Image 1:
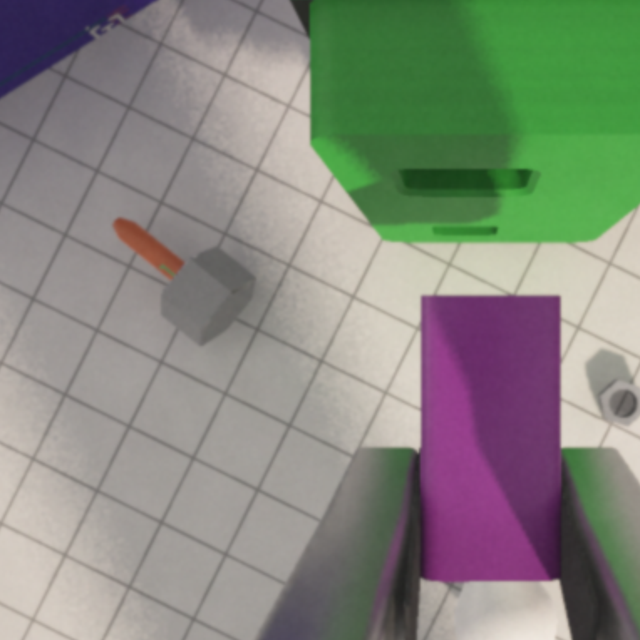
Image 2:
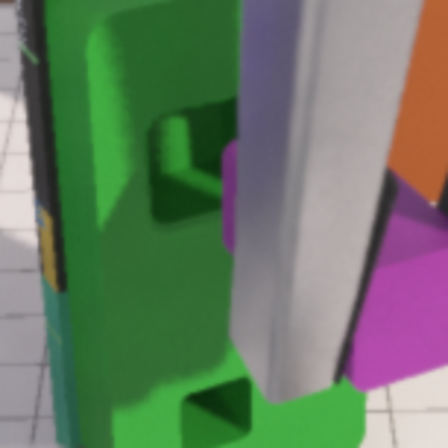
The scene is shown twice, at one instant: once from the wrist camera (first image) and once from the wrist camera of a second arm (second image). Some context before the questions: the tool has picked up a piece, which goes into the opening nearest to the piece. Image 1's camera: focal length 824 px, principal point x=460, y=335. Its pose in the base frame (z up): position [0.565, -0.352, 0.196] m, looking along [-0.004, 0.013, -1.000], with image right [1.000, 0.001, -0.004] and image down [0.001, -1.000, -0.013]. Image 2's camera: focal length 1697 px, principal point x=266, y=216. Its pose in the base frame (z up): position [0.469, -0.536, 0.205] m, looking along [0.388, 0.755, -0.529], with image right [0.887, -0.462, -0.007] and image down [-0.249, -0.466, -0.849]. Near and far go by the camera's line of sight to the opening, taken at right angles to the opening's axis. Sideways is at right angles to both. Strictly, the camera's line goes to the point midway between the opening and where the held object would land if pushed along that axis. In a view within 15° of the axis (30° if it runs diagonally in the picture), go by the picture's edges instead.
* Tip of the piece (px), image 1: x=488, y=298
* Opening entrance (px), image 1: x=465, y=183
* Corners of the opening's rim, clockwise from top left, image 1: x=395, y=169, x=535, y=169, x=525, y=195, x=405, y=195
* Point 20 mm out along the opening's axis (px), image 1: x=465, y=316
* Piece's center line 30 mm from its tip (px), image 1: x=488, y=506
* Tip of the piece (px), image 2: x=281, y=185
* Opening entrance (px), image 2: x=209, y=163
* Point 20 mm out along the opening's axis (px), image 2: x=268, y=223
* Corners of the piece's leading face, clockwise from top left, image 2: x=221, y=142, x=339, y=113, x=336, y=224, x=223, y=256
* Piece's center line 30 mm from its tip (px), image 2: x=385, y=286
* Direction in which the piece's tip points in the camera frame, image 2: [-0.46, -0.47, 0.75]
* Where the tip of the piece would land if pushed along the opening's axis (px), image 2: x=228, y=134
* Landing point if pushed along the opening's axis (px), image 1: x=488, y=177
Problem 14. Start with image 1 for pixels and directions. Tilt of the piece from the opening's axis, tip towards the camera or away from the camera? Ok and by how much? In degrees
0°
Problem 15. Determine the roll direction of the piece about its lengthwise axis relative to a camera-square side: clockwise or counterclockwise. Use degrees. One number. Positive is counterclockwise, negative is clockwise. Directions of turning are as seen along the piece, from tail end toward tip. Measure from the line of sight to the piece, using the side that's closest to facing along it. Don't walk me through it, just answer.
-2
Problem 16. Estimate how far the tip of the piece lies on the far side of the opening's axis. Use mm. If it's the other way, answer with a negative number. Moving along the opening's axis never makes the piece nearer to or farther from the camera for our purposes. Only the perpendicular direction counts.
-4
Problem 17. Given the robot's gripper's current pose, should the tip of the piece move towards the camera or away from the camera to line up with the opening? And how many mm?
Away, 4 mm
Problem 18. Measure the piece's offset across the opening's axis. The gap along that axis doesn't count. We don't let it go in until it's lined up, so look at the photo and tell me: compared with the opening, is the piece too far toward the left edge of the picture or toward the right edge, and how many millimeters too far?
Toward the right edge, 3 mm
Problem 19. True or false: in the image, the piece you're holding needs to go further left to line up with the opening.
True
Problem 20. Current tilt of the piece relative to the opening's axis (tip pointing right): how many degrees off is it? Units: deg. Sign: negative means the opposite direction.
0
